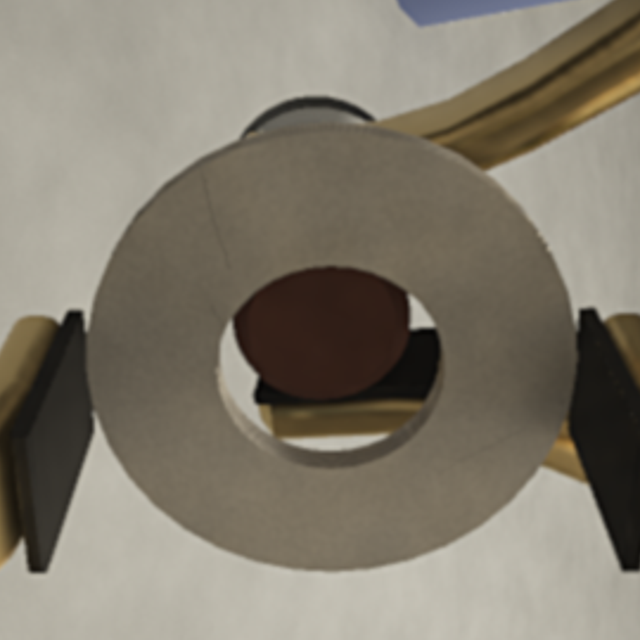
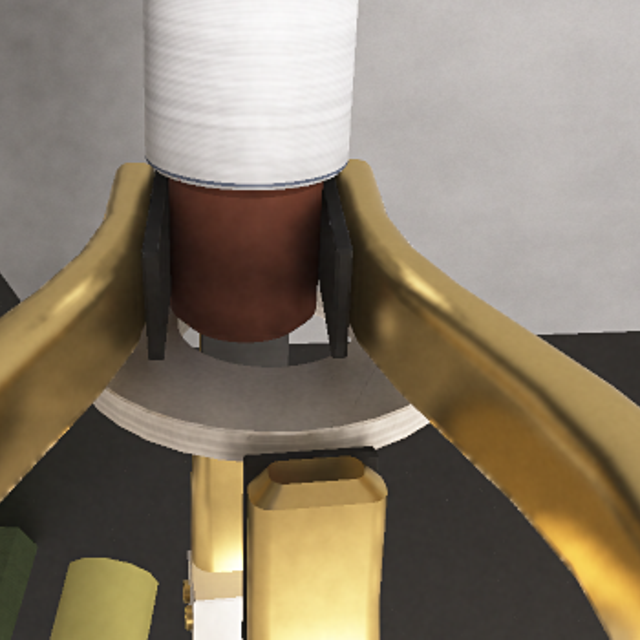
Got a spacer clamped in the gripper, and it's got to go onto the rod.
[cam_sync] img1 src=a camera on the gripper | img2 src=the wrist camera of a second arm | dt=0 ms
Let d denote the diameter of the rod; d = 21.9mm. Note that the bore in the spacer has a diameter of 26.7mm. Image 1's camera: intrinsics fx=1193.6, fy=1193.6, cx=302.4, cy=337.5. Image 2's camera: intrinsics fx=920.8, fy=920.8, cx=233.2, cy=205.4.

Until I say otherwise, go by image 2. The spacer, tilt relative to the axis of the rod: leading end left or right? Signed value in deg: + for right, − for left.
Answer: -0.8
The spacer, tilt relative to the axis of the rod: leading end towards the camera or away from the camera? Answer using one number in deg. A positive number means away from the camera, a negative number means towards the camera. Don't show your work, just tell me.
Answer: -1.0
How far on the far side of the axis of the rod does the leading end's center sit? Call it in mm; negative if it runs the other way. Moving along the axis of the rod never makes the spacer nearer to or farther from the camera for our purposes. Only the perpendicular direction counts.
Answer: 0
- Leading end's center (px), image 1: [330, 355]
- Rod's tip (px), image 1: [321, 325]
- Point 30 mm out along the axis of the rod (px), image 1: [327, 450]
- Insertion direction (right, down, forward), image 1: [-0.01, -0.41, 0.91]
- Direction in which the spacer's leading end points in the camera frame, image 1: [0.01, -0.43, 0.90]
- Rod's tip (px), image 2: [242, 314]
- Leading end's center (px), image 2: [266, 321]
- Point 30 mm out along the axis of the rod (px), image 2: [239, 482]
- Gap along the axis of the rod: 1 mm
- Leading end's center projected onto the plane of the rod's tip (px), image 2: [267, 316]
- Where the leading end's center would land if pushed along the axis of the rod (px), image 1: [330, 352]
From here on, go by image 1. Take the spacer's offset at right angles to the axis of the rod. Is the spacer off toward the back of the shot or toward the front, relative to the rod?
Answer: Toward the back
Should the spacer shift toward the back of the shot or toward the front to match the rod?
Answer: Toward the front
